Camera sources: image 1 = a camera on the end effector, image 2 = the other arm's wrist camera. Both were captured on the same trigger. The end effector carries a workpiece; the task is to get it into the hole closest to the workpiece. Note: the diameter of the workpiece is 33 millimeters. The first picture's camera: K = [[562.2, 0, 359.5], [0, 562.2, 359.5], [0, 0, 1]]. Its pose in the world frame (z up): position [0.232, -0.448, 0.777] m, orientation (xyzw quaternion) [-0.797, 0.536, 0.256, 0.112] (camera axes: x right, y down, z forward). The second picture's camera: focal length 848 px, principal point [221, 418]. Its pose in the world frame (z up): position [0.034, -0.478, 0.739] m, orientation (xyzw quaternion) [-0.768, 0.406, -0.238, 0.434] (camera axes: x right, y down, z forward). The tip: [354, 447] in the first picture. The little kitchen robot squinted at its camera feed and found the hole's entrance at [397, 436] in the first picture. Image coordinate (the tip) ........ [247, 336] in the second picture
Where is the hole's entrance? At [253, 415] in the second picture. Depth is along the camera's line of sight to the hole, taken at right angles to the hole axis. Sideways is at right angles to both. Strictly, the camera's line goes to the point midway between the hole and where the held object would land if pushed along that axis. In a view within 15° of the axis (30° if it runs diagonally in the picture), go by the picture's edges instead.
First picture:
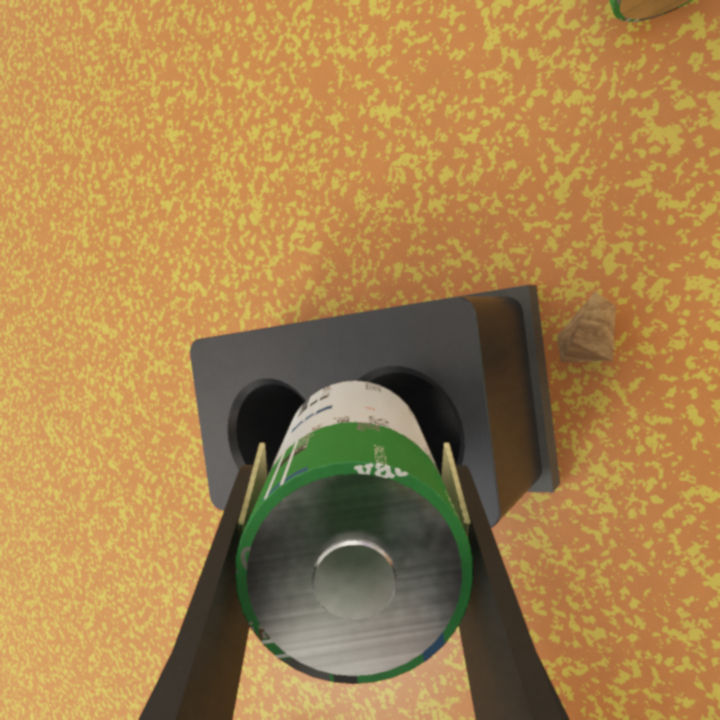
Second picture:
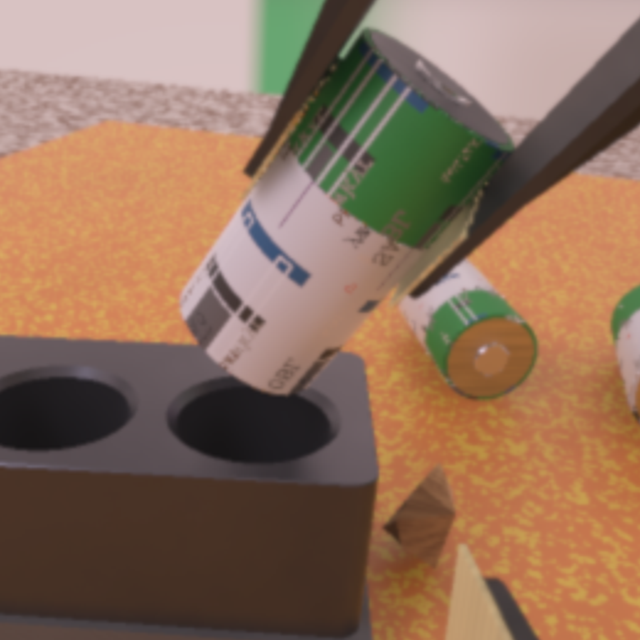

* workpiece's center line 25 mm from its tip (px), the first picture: [354, 483]
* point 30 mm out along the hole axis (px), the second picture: [258, 287]
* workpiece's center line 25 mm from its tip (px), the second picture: [316, 246]
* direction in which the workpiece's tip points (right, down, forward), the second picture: [-0.52, 0.64, 0.56]
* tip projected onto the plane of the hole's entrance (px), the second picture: [244, 412]
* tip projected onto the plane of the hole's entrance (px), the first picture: [390, 431]
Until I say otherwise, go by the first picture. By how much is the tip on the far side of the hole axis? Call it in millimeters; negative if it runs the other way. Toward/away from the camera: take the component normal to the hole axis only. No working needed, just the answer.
+1
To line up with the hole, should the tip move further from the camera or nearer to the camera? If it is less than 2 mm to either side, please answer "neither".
neither
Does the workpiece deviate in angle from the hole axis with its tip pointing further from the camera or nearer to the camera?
further
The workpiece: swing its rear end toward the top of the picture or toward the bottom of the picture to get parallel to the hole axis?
up
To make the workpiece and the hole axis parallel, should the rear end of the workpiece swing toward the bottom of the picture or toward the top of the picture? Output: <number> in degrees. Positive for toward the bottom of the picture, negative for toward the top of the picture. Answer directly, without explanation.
-16
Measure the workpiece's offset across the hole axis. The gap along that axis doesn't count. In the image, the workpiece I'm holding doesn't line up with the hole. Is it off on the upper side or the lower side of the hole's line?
upper
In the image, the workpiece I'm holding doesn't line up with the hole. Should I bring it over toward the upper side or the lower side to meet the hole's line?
lower
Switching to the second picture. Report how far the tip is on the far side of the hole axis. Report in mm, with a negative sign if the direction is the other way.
+1
